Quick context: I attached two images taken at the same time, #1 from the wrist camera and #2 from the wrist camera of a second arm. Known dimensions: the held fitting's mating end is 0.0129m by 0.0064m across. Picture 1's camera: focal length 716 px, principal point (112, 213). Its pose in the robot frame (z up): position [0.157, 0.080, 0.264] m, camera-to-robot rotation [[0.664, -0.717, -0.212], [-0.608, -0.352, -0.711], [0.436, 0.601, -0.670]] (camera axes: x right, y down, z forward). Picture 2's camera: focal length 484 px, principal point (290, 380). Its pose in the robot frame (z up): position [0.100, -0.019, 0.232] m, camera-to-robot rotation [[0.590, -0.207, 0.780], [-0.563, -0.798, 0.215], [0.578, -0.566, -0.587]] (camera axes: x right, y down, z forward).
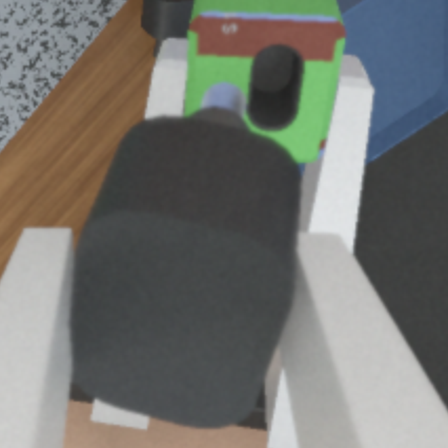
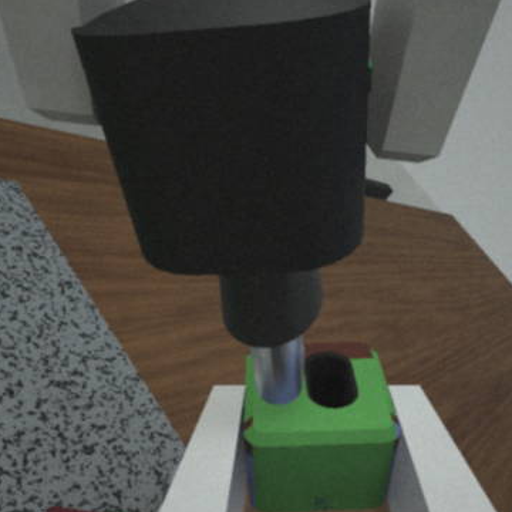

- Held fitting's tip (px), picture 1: (220, 118)
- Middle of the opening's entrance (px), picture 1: (274, 89)
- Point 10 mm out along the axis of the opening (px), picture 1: (276, 119)
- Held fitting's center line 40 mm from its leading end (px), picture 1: (176, 305)
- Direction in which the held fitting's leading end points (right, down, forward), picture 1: [0.24, -0.61, 0.76]
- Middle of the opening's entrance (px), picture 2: (330, 377)
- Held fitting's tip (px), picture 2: (282, 374)
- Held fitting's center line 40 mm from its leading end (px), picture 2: (243, 55)
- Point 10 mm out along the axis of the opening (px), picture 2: (333, 324)
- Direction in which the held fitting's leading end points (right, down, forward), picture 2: [0.07, 0.72, 0.69]
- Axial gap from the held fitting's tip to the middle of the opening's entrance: 3.7 mm
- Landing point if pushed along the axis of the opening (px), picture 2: (282, 393)
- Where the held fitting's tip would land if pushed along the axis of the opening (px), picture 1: (221, 107)
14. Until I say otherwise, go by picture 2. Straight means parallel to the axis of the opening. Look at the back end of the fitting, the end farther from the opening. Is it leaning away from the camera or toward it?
Toward it
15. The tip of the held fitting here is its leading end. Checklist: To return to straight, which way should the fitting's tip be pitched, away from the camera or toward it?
The tip should be pitched 5° toward the camera.
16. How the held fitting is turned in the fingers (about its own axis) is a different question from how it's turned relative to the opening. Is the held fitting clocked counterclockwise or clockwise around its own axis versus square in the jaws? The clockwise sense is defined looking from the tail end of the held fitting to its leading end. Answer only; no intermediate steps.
Clockwise
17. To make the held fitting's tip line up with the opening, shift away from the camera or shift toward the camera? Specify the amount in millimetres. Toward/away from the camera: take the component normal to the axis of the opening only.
Away, 4.3 mm
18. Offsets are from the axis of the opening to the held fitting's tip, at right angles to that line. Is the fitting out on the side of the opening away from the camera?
No
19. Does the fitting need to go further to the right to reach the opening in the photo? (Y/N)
Y
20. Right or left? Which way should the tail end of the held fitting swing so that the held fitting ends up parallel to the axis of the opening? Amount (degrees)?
Right, 4°
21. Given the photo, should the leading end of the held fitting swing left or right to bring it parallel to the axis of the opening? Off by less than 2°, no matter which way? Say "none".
Left
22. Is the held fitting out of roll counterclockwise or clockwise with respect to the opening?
Clockwise
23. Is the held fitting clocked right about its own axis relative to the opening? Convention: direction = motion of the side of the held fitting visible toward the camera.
No
